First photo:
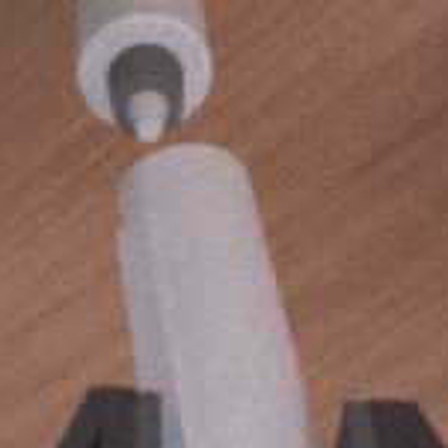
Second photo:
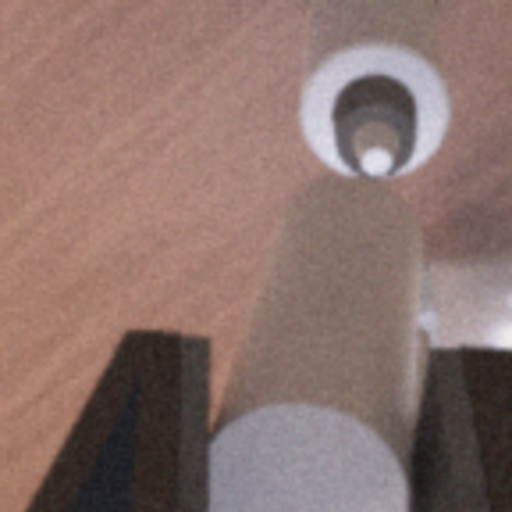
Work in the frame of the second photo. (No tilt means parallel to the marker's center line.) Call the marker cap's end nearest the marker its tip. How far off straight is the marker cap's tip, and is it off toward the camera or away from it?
7°, away from the camera
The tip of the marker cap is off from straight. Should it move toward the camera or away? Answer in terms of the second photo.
toward
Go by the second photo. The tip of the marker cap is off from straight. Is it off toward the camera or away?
away
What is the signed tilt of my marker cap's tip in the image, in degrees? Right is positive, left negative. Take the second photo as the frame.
4°
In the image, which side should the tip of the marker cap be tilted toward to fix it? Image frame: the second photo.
Left
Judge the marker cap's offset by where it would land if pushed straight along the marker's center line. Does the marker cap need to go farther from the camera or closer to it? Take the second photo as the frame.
Closer to the camera, by 1.6 mm.
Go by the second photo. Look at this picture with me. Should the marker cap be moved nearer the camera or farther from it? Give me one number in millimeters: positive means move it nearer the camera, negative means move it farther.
+1.6 mm
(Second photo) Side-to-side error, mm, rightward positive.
-3.4 mm
